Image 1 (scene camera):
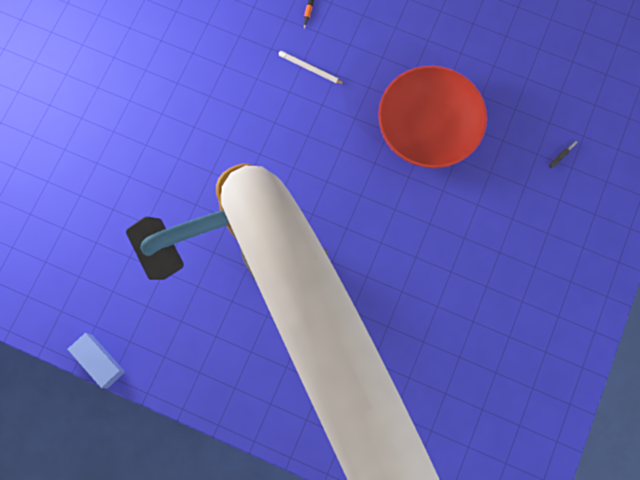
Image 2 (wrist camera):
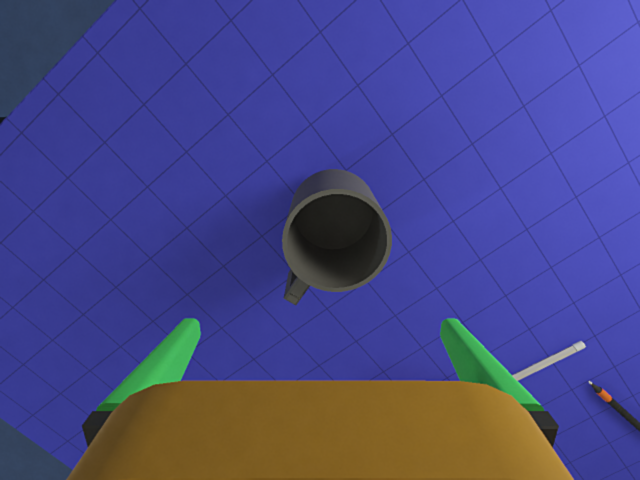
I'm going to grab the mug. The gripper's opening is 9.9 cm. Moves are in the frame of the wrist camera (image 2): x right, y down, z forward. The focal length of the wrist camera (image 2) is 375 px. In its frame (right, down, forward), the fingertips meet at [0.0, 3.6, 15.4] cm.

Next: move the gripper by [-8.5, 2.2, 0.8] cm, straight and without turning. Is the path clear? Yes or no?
Yes
